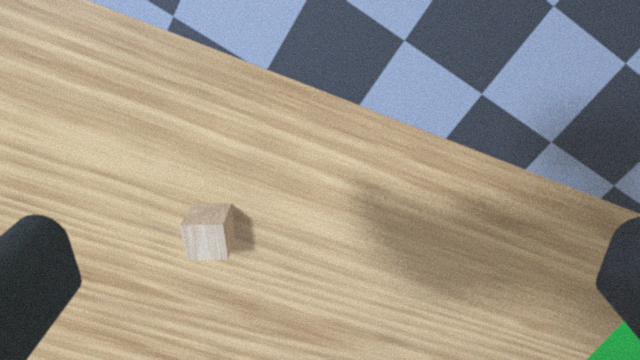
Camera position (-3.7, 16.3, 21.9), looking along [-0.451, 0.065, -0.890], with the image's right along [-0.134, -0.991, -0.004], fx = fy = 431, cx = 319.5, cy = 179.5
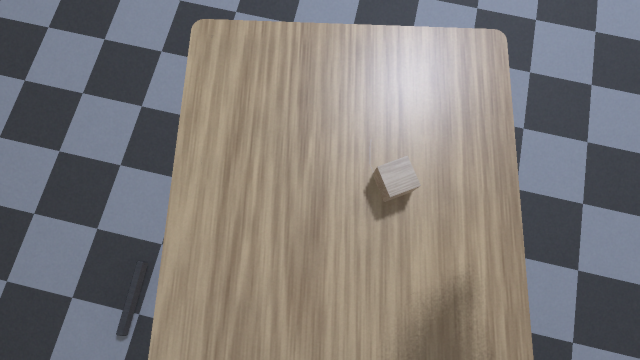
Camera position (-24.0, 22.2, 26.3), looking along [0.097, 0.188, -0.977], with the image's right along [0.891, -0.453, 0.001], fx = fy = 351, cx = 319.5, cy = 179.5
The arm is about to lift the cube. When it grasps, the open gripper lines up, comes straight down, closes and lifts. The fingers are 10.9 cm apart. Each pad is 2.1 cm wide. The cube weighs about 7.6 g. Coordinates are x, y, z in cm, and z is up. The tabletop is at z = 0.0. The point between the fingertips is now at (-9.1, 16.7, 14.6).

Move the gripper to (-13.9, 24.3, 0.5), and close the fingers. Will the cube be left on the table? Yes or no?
Yes

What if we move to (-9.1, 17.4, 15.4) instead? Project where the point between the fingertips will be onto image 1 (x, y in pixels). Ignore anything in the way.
(302, 281)
